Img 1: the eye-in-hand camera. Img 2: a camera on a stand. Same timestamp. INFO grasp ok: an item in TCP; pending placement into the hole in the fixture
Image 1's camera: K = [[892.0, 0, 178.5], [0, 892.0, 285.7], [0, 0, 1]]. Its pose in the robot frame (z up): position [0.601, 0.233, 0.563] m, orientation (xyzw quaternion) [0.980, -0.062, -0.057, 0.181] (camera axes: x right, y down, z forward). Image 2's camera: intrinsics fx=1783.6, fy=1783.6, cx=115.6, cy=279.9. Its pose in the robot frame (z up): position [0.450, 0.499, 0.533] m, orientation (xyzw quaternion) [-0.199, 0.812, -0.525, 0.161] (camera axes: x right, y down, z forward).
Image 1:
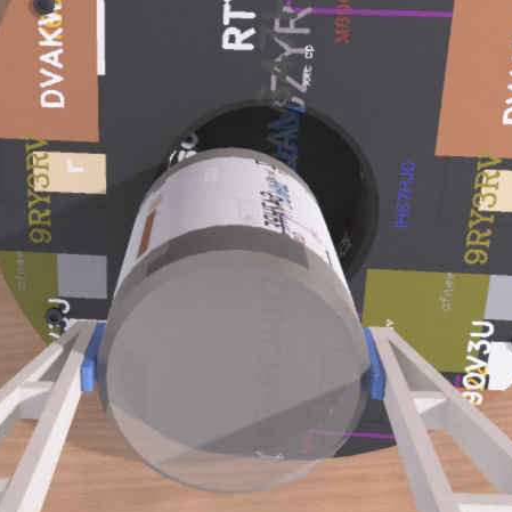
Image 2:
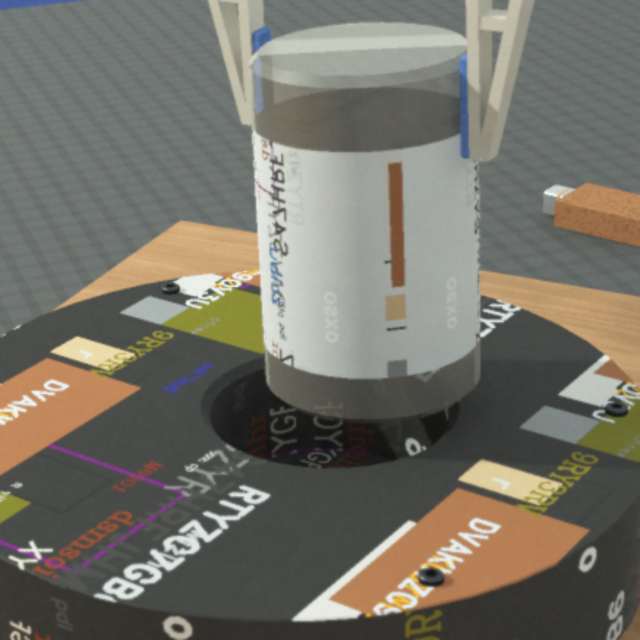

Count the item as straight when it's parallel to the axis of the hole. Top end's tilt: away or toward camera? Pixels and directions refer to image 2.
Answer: away
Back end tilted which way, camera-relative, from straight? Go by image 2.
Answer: Away from the camera.
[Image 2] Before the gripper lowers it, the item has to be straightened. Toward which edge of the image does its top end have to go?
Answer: Right
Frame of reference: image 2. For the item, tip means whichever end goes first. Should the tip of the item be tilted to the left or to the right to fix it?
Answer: The tip should be tilted to the left.
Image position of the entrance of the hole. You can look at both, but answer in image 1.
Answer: [263, 213]
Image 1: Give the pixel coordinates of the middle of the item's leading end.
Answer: [228, 239]
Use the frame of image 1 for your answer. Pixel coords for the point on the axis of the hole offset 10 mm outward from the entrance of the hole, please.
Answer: [263, 225]
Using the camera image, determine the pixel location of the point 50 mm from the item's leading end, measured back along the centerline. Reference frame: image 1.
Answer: [230, 321]
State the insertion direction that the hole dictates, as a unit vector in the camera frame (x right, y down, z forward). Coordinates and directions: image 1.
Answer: [0.09, -0.36, 0.93]
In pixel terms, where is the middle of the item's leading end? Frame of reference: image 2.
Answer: [372, 380]
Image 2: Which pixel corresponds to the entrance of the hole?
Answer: [328, 404]
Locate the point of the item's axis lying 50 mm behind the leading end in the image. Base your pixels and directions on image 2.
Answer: [365, 167]
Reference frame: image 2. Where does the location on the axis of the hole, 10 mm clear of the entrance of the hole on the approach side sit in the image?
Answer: [328, 364]
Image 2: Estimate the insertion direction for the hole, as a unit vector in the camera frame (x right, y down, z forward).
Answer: [0.05, 0.92, 0.40]
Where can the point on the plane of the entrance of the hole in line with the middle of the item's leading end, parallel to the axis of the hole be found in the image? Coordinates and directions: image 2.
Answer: [372, 405]
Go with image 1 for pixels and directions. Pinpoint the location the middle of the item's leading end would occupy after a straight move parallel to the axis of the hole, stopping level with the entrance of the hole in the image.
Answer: [229, 231]
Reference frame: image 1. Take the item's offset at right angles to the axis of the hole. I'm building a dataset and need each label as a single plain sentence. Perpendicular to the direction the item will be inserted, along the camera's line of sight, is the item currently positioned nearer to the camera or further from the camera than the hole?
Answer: It is positioned further from the camera.
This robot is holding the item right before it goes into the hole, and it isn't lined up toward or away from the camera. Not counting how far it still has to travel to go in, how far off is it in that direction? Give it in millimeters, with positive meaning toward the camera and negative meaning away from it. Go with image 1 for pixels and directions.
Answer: -5.2 mm
